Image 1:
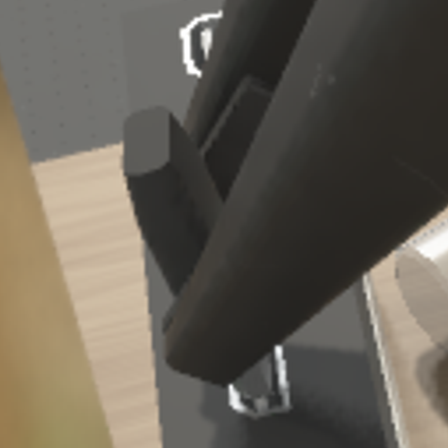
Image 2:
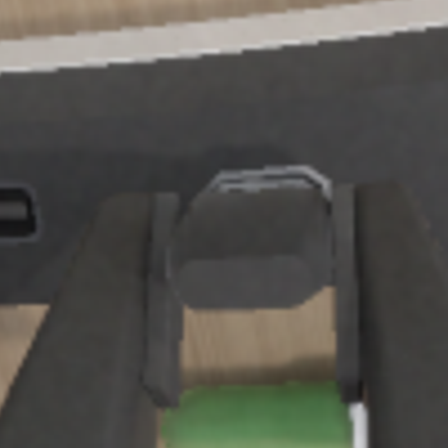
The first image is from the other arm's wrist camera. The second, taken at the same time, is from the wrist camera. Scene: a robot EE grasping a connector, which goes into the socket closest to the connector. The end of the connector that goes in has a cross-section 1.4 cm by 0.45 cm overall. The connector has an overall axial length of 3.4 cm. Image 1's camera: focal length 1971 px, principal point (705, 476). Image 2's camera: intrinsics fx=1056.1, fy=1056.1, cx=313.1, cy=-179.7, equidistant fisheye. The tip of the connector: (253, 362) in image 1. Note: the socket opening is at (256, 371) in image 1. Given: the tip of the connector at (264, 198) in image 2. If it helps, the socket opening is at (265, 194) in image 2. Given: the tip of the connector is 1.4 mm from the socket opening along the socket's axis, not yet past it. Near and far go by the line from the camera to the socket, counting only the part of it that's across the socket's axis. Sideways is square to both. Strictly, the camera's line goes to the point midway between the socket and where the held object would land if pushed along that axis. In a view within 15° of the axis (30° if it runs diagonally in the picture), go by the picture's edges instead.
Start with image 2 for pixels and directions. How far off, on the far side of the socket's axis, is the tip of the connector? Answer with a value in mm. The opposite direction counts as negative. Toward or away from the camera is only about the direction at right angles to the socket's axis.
0.0

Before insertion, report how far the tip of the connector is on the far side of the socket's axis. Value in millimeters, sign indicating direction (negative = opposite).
0.0

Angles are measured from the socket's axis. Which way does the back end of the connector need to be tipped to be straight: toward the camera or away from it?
The back end needs to be tipped away from the camera.

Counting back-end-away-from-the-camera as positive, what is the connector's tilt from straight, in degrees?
-6 degrees
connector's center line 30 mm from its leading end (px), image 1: (159, 167)
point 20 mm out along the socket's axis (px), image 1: (213, 245)
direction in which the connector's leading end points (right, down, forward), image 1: [0.18, 0.68, 0.71]
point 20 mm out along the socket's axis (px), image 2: (251, 256)
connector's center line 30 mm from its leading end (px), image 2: (246, 272)
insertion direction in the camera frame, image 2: [0.03, 0.01, 1.00]
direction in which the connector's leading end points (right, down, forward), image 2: [0.01, 0.11, 0.99]
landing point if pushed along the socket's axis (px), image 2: (265, 194)
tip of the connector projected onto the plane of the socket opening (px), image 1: (256, 371)
